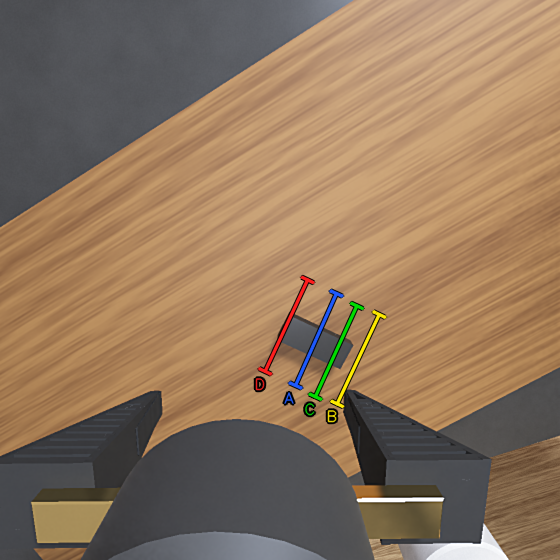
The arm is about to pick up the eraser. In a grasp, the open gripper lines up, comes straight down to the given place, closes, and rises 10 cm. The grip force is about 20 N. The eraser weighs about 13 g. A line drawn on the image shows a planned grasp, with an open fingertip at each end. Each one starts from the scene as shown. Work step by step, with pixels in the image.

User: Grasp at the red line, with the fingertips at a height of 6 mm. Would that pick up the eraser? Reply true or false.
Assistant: Open fingertips: [265, 371] and [307, 279]
Way in: clear.
The fingers overlap it by 6 mm from their tips.
Width at the pads: 22 mm
Once gripped, the pads press on it head-on.
Weight: about 13 g
Center of mass: [314, 340], 26 mm horizontally from the middle of where it's gripped
The pads can hold that.
Answer: true

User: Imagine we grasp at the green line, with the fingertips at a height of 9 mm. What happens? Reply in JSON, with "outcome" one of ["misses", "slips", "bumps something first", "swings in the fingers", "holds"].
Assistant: Open fingertips: [315, 396] and [356, 305]
Way in: clear.
The fingers overlap it by 4 mm from their tips.
Width at the pads: 23 mm
Once gripped, the pads press on it head-on.
Weight: about 13 g
Center of mass: [314, 340], 20 mm horizontally from the middle of where it's gripped
The pads can hold that.
Answer: {"outcome": "holds"}

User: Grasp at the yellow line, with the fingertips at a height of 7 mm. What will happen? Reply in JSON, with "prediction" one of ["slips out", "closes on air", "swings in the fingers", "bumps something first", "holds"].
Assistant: Open fingertips: [337, 403] and [379, 314]
Way in: clear.
Between the pads: nothing. They close 5 mm to the side of it.
Answer: {"prediction": "closes on air"}
